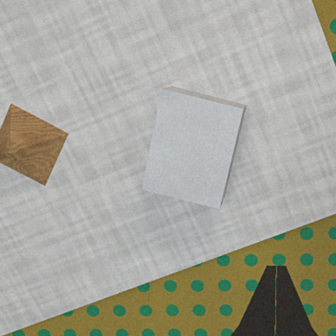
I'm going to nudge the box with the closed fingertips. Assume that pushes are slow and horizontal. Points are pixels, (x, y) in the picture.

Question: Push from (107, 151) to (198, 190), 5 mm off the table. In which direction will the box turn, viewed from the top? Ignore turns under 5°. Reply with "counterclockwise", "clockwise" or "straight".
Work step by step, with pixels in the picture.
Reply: In the picture, it goes mostly right.
The center of mass is at (195, 146). Projected to the push's height, it's at (198, 143).
The push's line passes below the center of mass.
Pushing right, below the center of mass, turns it counterclockwise.
Answer: counterclockwise
